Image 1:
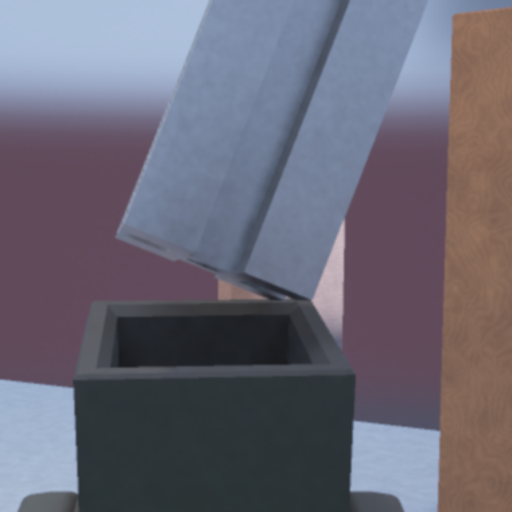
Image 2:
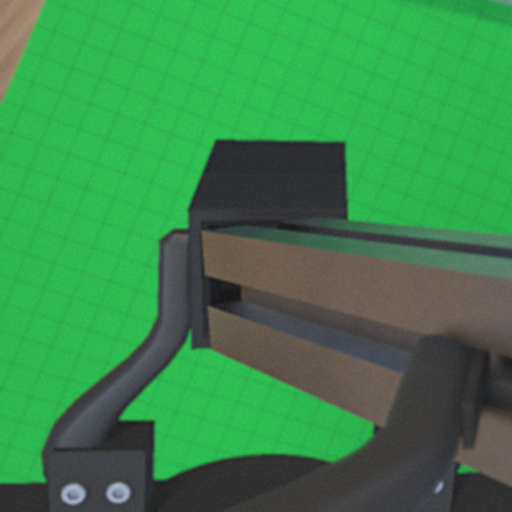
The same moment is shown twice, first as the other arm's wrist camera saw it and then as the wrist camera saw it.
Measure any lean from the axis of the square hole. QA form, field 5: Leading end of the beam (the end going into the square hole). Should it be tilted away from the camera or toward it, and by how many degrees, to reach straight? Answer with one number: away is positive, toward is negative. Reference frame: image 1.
18.5°
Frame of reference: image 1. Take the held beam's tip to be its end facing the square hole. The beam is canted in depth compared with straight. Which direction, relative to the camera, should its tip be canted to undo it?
Away from the camera
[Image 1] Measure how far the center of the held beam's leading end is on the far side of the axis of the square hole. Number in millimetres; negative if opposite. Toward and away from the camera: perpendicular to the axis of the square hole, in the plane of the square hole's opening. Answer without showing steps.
+2.5
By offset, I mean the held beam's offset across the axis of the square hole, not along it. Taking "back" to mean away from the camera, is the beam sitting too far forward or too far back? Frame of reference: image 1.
too far back
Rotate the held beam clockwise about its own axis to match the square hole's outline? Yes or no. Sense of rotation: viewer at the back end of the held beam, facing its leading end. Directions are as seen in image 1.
yes
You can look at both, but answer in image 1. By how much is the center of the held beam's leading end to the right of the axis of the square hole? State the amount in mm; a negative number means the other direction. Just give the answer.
-0.2
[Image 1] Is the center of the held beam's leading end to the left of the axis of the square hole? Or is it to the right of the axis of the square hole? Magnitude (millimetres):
0.2 mm left
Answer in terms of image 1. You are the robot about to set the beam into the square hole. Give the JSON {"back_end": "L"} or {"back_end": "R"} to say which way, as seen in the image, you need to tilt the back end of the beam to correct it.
{"back_end": "L"}
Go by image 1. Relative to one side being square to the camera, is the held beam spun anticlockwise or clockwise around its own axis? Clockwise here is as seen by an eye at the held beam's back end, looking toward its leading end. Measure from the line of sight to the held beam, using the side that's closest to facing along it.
anticlockwise
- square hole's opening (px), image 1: (208, 331)
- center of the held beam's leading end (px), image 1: (205, 266)
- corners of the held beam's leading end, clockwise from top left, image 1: (124, 223), (312, 300), (271, 300), (115, 237)
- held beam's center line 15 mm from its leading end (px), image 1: (255, 137)
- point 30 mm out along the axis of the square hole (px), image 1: (207, 40)
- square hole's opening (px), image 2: (269, 279)
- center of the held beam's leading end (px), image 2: (266, 281)
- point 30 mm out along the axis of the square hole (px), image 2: (257, 357)
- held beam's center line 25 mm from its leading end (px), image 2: (322, 295)
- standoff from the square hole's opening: 6.6 mm
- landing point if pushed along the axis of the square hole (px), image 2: (268, 266)
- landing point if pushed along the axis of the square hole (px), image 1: (205, 324)
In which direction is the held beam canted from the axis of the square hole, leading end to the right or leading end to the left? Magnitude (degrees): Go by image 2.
19.7° left
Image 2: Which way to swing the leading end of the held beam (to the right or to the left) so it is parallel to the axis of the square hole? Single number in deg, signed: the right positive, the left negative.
+19.7
